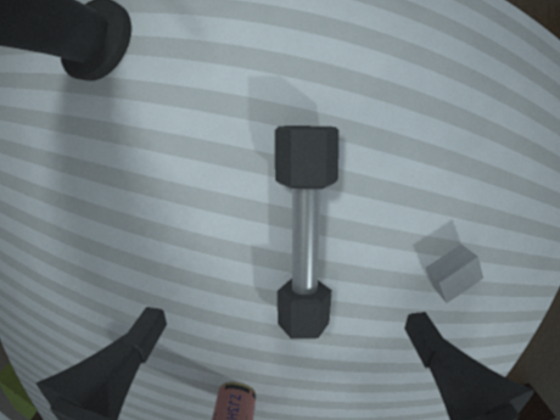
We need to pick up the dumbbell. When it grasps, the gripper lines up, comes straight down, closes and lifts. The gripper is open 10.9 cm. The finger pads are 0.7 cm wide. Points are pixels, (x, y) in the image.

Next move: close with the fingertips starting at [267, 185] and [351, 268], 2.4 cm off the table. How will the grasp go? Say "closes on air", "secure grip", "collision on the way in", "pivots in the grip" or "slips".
slips
